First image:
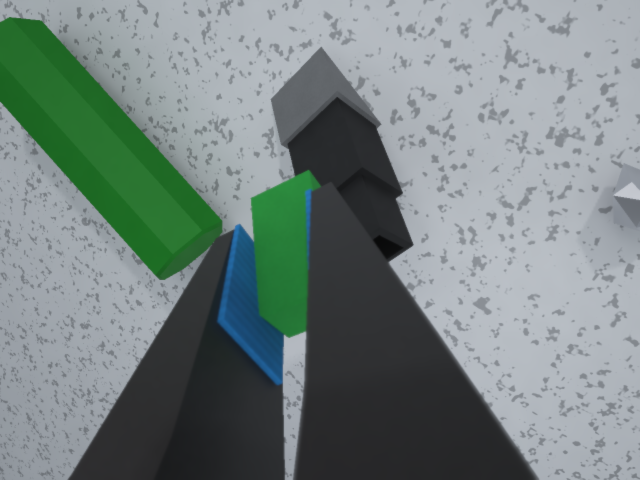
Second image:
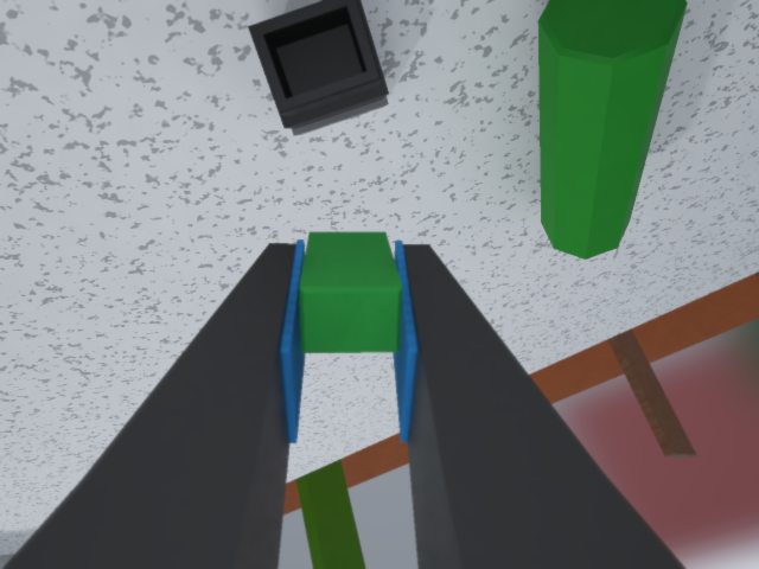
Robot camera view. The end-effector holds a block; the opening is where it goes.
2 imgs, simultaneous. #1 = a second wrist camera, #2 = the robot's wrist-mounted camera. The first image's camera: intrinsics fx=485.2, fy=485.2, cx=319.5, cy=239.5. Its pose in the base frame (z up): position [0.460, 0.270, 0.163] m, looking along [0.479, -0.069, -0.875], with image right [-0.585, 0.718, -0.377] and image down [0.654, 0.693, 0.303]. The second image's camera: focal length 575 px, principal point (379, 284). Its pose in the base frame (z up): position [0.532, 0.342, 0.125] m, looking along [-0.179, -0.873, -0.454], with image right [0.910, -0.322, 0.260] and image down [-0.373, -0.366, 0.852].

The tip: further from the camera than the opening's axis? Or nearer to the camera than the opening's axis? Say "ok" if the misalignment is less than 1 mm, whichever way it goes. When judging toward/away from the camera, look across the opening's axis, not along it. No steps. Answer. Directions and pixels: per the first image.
nearer
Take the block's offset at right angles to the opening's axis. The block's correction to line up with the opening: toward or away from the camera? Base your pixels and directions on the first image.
Away
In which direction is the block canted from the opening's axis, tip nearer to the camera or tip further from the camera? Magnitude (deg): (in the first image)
further, 4.4°
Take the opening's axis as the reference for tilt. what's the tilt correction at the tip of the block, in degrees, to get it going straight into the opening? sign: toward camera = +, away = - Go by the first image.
+4.4°
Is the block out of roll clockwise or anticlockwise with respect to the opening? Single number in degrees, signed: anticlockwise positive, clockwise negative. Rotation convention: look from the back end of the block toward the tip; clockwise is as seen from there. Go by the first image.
-19.0
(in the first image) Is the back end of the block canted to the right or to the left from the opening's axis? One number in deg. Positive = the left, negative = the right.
2.5
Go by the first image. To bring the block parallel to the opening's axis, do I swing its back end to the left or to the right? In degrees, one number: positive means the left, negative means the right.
-2.5
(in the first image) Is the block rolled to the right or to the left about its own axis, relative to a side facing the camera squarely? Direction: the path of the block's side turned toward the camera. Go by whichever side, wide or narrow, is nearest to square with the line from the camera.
left
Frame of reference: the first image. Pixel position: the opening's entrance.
(370, 256)
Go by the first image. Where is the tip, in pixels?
(290, 196)
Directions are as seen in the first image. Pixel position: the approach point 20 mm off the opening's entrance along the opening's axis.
(391, 320)
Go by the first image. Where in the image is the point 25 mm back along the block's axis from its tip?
(304, 290)
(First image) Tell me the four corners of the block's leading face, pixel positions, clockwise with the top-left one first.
(254, 196), (307, 170), (326, 196), (275, 220)
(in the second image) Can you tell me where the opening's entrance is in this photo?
(315, 53)
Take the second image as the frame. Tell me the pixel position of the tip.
(347, 256)
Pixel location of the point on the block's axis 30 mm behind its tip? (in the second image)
(350, 320)
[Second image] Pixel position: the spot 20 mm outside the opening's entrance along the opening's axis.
(307, 35)
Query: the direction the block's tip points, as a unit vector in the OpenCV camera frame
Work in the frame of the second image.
[-0.07, -0.35, 0.94]
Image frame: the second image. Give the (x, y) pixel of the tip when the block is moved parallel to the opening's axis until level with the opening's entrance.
(347, 256)
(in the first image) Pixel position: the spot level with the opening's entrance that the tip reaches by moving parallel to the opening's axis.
(290, 194)
